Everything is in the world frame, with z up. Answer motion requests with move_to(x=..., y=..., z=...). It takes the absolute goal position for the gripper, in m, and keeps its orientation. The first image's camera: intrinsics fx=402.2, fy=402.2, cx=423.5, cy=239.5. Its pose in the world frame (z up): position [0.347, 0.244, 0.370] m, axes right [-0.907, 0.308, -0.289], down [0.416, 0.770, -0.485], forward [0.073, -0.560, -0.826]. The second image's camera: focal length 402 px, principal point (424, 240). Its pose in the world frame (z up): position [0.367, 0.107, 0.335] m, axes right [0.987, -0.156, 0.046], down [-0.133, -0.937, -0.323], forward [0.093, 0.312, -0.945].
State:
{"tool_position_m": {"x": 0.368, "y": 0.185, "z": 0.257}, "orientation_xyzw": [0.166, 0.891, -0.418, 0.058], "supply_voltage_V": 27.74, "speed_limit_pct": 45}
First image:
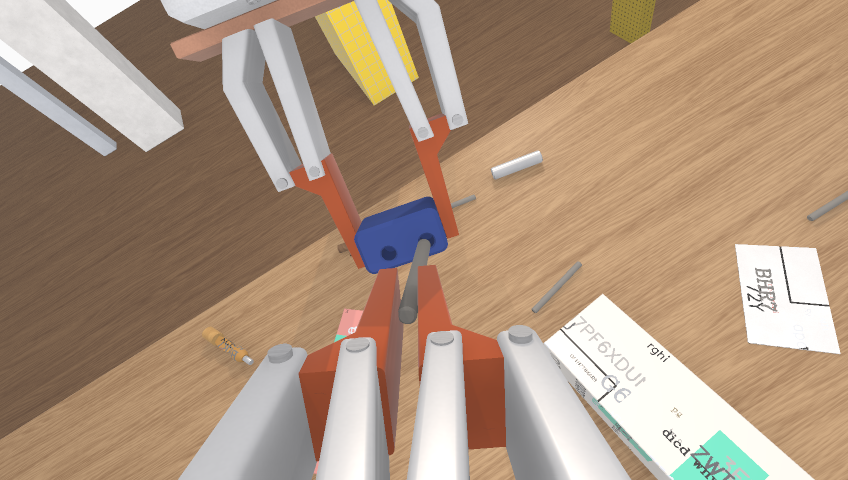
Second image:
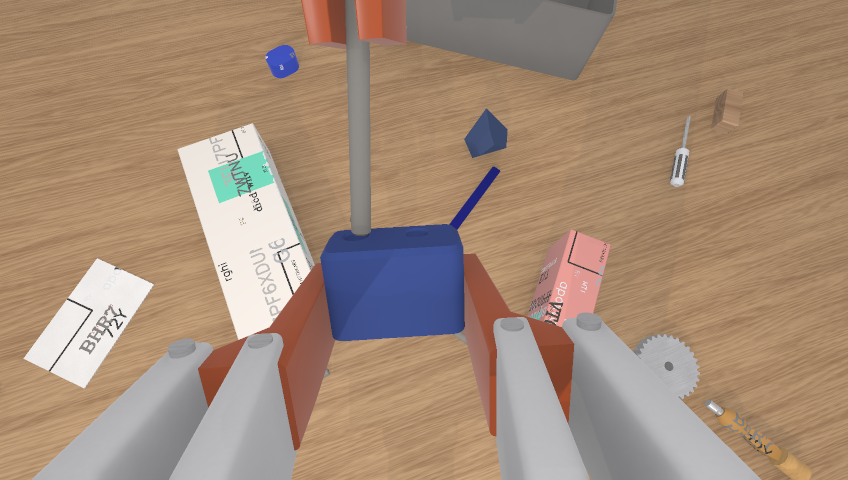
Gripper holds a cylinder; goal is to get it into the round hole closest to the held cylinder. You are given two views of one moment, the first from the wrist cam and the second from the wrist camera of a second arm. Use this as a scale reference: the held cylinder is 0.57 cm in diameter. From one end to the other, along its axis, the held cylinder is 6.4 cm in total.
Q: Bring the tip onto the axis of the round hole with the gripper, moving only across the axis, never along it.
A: move_to(x=0.366, y=0.185, z=0.258)
